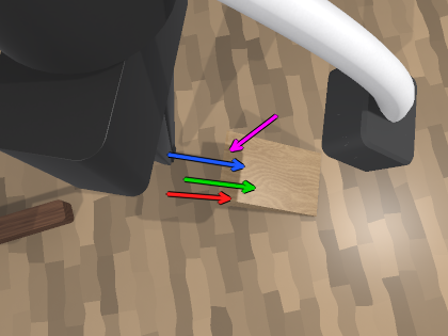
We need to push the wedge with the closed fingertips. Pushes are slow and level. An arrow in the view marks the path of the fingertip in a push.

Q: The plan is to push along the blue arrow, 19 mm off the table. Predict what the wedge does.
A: It slides along with almost no turn.
